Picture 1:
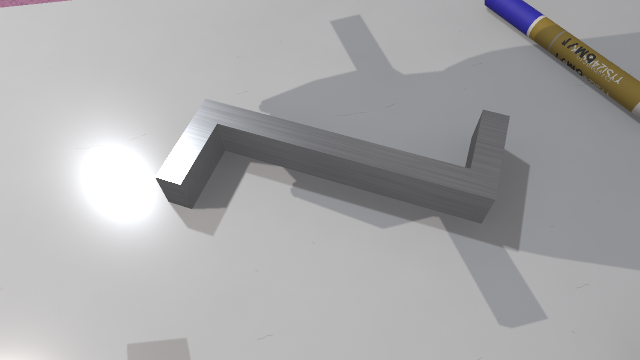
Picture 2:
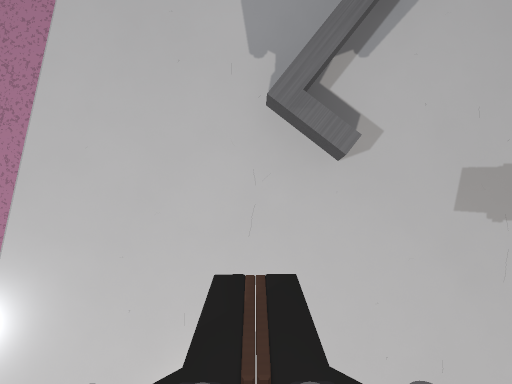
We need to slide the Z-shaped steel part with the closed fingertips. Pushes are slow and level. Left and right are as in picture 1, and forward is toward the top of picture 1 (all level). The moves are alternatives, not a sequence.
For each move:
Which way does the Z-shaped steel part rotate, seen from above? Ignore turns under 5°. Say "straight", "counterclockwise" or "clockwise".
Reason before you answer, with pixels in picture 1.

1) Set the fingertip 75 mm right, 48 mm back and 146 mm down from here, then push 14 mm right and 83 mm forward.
Center of mass: [338, 159]
Path: [156, 223] to [207, 99]
Looking along the push, its line passes 83 mm left of the center of mass.
Pushing on the left turns it clockwise.
Answer: clockwise

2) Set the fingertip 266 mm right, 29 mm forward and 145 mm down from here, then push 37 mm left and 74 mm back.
Center of mass: [338, 159]
Path: [509, 103] to [466, 215]
Looking along the push, its line passes 72 mm left of the center of mass.
Pushing on the left turns it clockwise.
Answer: clockwise

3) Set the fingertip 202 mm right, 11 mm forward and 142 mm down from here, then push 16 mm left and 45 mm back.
Center of mass: [338, 159]
Path: [403, 124] to [380, 194]
Looking along the push, its line passes 28 mm left of the center of mass.
Pushing on the left turns it clockwise.
Answer: clockwise

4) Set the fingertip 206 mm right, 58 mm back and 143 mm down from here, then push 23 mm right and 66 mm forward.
Center of mass: [338, 159]
Path: [424, 237] to [451, 129]
Looking along the push, its line passes 53 mm right of the center of mass.
Pushing on the right turns it counterclockwise.
Answer: counterclockwise

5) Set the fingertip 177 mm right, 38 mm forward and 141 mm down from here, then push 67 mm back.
Center of mass: [338, 159]
Path: [355, 88] to [360, 186]
Looking along the push, its line passes 10 mm left of the center of mass.
Pushing on the left turns it clockwise.
Answer: clockwise
